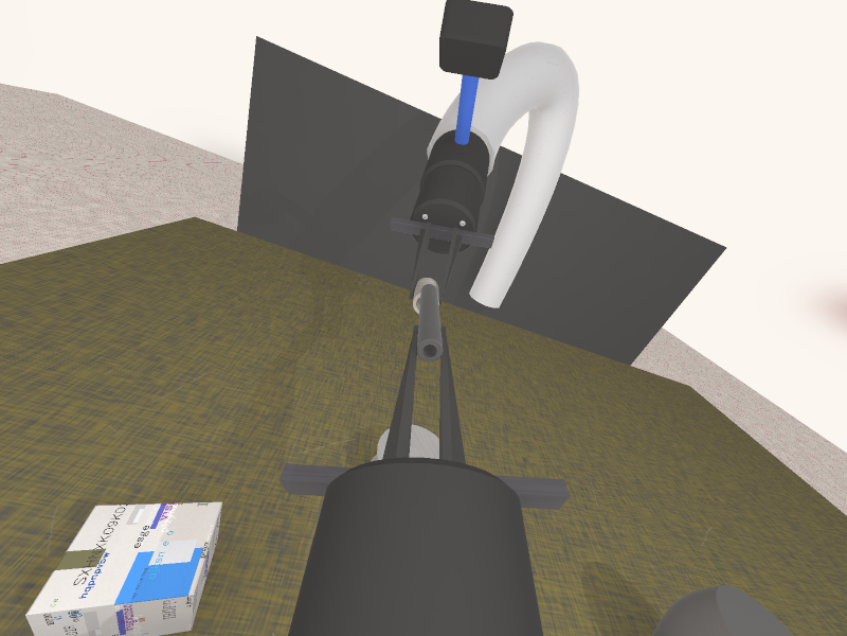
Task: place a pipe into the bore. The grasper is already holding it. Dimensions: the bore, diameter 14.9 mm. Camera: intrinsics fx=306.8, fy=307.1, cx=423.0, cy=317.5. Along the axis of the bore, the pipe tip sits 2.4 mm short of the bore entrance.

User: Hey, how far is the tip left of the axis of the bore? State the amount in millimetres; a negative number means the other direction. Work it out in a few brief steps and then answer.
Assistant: Tip at (429, 291), bore at (425, 304)
Gap along the axis ≈ 2.4 mm
Pushed straight in, it lands at (429, 290)
Its miss has a component of 2.5 px right
Scale that way ≈ 1.33 px/mm
Offset = 2.5 / 1.33 = 1.9 mm
Final answer: -1.9
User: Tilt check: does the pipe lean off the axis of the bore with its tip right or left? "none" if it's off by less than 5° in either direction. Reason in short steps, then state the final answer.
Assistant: Tip at (429, 291)
50 mm back along its center line: (429, 317)
If it were straight, that would be at (427, 325)
The difference has a component of 1.4 px right
At about 1.7 px/mm, that's 1.4 / 1.7 = 0.8 mm
Its back end leans asin(0.8 / 50) = 1° that way, so its tip points left
Final answer: none
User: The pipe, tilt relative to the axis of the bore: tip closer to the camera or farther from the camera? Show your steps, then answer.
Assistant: Tip at (429, 291)
50 mm back along its center line: (429, 317)
If it were straight, that would be at (427, 325)
The difference has a component of 7.9 px closer to the camera
At about 1.49 px/mm, that's 7.9 / 1.49 = 5.3 mm
Its back end leans asin(5.3 / 50) = 6° that way, so its tip points farther from the camera
Final answer: Farther
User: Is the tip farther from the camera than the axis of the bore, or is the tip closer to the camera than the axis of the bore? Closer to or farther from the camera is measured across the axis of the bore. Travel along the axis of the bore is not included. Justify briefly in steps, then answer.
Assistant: Tip at (429, 291), bore at (425, 304)
Gap along the axis ≈ 2.4 mm
Pushed straight in, it lands at (429, 290)
Its miss has a component of 13.9 px closer to the camera
Scale that way ≈ 1.22 px/mm
Offset = 13.9 / 1.22 = 11.4 mm
Final answer: Closer
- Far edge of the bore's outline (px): (425, 313)
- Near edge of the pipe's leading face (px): (429, 284)
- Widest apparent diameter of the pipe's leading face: 16 px
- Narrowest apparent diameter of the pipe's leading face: 16 px
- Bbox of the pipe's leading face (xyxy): [420, 284, 437, 299]
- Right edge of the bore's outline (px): (435, 304)
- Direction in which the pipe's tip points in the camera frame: [0.01, -0.38, 0.92]
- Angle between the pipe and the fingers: 19°
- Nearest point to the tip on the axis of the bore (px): (425, 305)
